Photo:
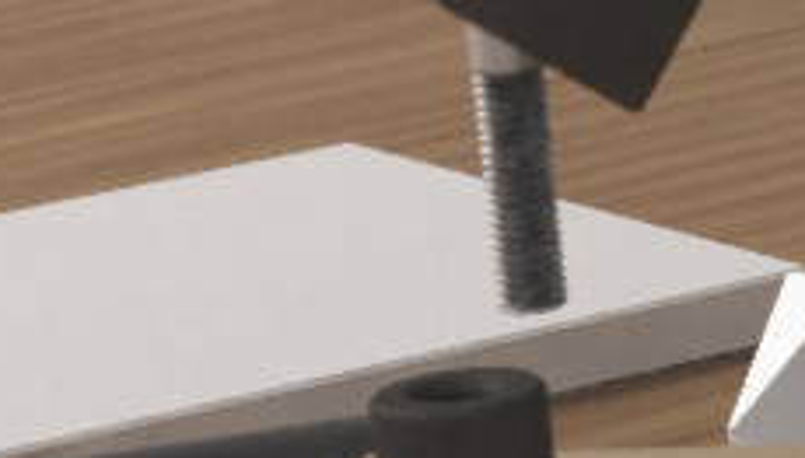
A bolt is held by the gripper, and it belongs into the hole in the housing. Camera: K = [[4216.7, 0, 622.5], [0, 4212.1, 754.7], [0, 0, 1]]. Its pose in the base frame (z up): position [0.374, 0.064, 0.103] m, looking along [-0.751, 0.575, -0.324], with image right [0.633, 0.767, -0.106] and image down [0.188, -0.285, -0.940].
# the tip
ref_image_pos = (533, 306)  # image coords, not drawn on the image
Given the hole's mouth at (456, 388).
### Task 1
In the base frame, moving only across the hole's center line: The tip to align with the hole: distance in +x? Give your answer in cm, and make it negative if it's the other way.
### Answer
0.18
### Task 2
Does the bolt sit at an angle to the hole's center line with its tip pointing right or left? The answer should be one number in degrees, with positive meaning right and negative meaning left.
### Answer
-1
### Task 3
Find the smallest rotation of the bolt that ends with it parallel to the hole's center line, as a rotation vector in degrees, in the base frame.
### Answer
[-1, -2, 0]
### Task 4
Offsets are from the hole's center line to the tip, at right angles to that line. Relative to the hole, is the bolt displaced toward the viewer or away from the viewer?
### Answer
Away from the viewer
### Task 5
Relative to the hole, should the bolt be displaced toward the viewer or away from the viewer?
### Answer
Toward the viewer
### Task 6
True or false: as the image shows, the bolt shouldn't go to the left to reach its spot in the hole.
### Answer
False
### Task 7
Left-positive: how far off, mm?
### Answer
-5.7 mm
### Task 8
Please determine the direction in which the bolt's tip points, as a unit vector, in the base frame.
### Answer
[-0.04, 0.02, -1.00]
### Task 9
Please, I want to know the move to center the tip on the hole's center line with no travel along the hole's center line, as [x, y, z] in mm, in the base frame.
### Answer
[1.8, -8.4, 0.0]
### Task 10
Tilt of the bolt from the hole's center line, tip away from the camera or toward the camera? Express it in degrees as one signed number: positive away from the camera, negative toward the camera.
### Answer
2
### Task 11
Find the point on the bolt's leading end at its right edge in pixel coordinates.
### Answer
(568, 302)
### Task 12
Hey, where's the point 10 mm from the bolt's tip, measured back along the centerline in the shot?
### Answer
(517, 161)
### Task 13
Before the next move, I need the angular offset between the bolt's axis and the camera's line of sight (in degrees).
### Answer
75 deg
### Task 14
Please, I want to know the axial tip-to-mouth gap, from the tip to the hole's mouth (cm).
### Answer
0.35 cm
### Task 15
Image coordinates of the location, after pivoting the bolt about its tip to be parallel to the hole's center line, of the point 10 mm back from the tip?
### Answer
(516, 160)
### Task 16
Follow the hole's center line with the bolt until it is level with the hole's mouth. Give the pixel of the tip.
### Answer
(539, 356)
